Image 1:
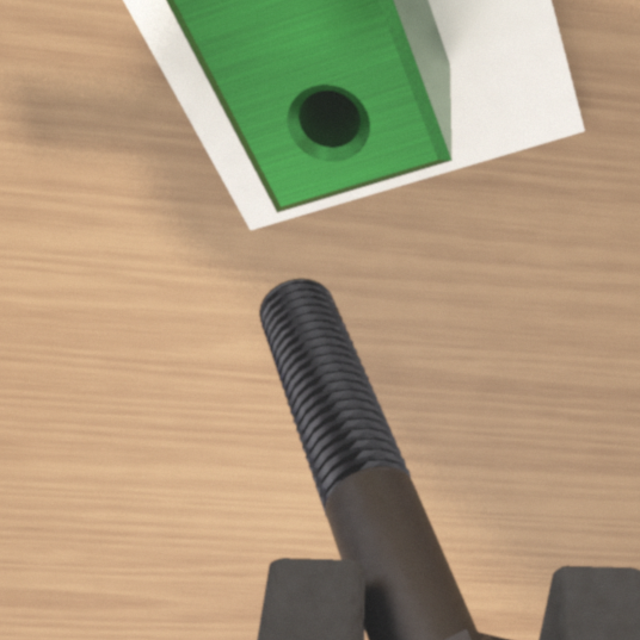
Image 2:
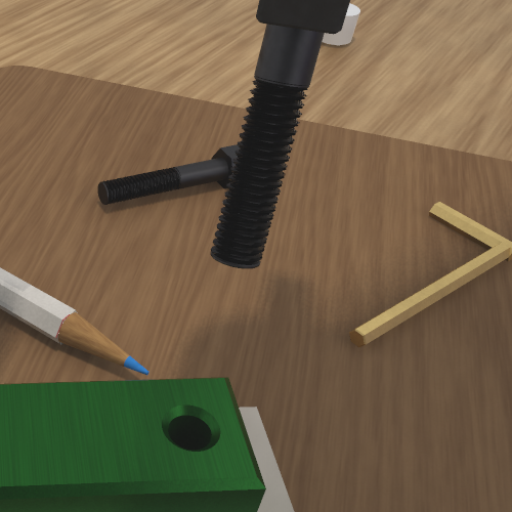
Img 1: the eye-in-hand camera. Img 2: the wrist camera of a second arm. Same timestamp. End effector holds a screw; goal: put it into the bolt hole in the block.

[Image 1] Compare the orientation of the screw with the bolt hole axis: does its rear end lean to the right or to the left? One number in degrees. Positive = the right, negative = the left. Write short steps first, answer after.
Tip at [296, 308]
30 mm back along its center line: [379, 523]
If it were straight, that would be at [255, 533]
The difference has a component of 120.8 px to the right
At about 12.45 px/mm, that's 120.8 / 12.45 = 9.7 mm
Its rear end leans asin(9.7 / 30) = 19° that way, so its tip points to the left
So: 19
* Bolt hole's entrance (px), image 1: [328, 124]
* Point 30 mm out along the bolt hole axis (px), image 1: [306, 248]
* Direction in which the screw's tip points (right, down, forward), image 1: [-0.35, -0.66, 0.67]
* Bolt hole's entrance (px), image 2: [190, 427]
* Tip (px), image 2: [234, 259]
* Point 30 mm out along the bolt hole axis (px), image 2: [221, 312]
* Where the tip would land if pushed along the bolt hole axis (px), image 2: [190, 427]
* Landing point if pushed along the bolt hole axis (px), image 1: [329, 124]
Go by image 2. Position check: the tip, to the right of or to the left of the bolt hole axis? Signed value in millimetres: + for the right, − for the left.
0.0
